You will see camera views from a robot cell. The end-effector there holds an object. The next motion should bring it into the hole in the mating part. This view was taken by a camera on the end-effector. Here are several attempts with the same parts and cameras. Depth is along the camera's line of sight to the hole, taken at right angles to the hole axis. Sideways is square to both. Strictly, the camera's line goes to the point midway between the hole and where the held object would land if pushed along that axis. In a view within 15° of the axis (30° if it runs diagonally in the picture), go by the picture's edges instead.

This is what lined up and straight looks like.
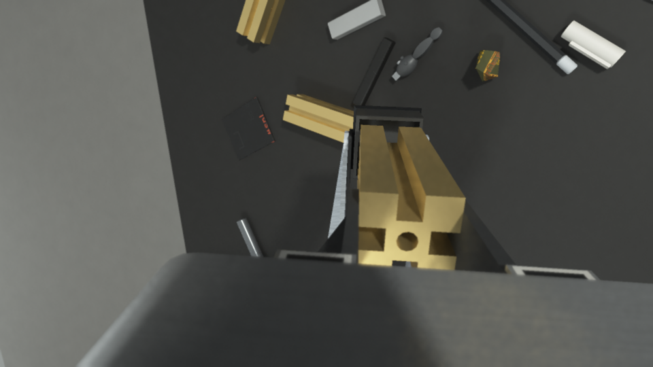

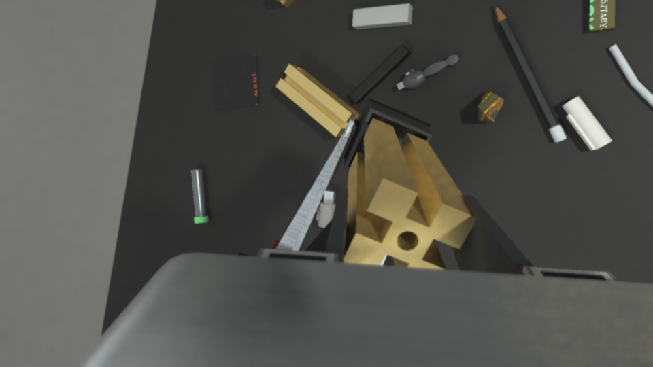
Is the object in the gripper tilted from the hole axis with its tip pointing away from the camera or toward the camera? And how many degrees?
Away, 0.3°
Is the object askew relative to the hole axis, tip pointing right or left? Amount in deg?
Left, 0.4°
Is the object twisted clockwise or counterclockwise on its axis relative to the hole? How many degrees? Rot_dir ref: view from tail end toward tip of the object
0.0°
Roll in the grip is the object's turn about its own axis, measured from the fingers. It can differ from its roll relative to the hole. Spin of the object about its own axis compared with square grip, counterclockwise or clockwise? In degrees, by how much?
Clockwise, 20.7°
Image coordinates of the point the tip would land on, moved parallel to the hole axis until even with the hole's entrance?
[386, 152]
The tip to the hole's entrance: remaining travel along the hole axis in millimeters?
7.6 mm

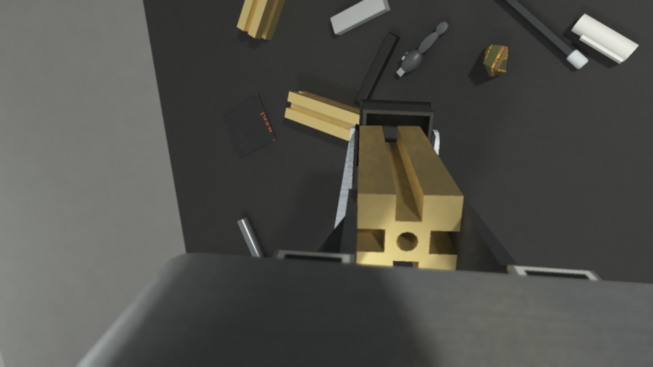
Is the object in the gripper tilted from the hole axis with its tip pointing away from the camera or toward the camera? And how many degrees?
Toward, 0.1°
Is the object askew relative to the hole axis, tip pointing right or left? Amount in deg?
0.0°
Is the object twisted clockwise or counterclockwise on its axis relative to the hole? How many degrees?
Counterclockwise, 2.2°
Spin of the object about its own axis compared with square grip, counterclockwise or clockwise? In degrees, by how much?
Counterclockwise, 2.2°
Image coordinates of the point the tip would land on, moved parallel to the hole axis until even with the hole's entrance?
[388, 153]
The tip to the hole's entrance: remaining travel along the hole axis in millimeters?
Can't tell exactly from nearly end-on: about 0 to 7 mm. A side view would settle it.

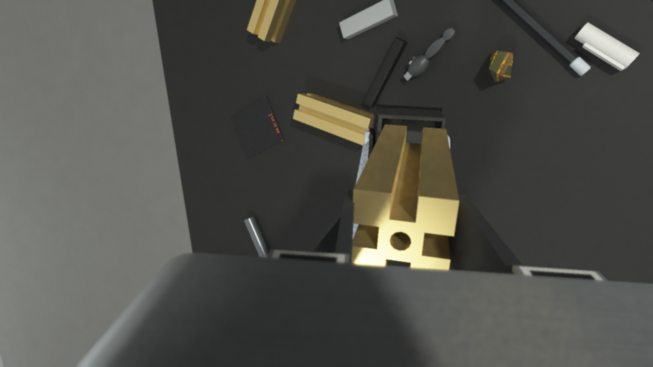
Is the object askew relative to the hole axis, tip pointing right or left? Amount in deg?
Right, 7.7°
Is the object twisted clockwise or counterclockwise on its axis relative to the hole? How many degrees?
Counterclockwise, 0.5°
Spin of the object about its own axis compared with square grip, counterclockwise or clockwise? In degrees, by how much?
0.0°
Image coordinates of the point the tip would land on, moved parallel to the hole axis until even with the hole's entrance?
[409, 148]
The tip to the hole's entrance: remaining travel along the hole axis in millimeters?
14.2 mm

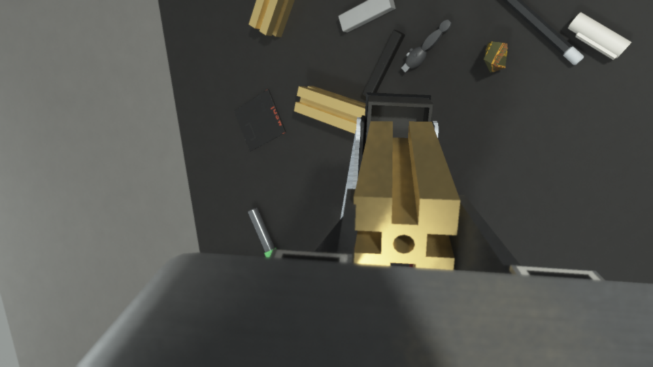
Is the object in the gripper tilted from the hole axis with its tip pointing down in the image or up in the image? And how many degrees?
Up, 1.6°
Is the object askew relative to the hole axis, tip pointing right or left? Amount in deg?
Right, 3.0°
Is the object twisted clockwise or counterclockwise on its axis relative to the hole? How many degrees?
Counterclockwise, 3.1°
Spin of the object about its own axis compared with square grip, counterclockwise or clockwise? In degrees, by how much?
Counterclockwise, 3.2°
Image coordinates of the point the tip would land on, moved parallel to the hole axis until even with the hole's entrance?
[396, 138]
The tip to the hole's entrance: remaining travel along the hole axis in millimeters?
Can't tell exactly from nearly end-on: about 5 to 31 mm. A side view would settle it.

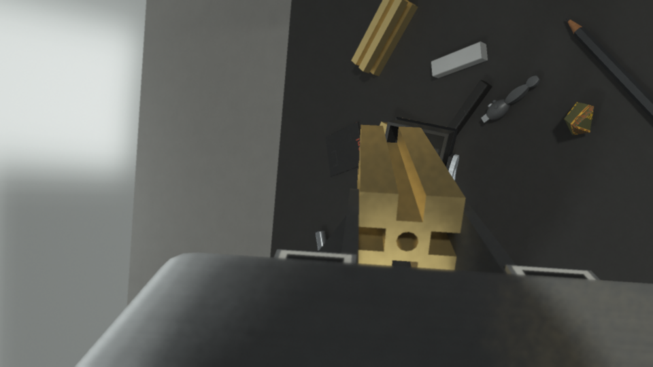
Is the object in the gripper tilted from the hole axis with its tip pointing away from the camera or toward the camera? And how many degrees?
Away, 14.0°
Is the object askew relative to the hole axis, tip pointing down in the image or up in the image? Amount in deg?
Up, 16.4°
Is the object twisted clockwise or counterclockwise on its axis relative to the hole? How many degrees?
Counterclockwise, 6.2°
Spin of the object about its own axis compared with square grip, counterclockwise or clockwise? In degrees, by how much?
0.0°
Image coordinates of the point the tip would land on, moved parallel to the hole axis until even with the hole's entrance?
[403, 149]
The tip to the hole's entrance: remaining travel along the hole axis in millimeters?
Can't tell exactly from nearly end-on: about 10 to 35 mm. A side view would settle it.

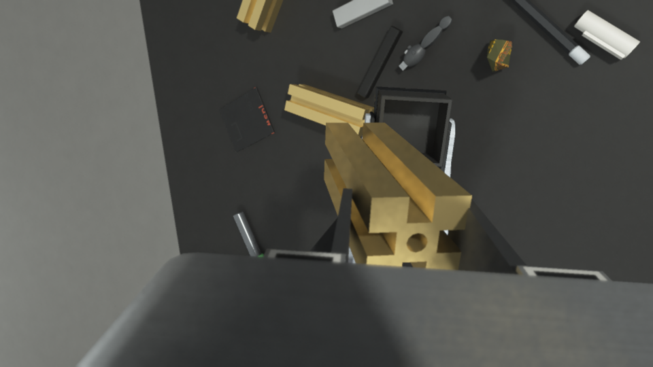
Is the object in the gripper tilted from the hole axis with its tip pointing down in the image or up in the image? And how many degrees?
Up, 1.5°
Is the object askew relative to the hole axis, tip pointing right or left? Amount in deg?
Left, 10.7°
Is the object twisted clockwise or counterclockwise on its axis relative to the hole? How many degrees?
Counterclockwise, 1.1°
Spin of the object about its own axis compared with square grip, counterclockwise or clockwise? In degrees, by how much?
Clockwise, 0.1°
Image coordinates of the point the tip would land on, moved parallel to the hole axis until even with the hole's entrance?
[353, 148]
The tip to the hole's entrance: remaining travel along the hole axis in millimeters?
5.9 mm

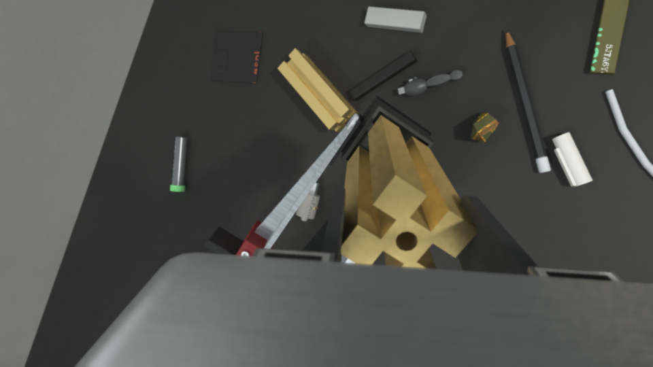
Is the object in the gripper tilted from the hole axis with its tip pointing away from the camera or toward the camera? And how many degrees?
Away, 0.1°
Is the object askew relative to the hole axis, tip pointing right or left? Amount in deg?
Left, 0.1°
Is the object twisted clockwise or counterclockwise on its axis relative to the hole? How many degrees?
0.0°
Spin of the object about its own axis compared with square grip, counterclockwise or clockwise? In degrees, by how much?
Clockwise, 31.2°
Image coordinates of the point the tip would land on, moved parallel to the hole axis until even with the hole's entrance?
[386, 150]
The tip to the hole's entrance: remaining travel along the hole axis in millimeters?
8.9 mm
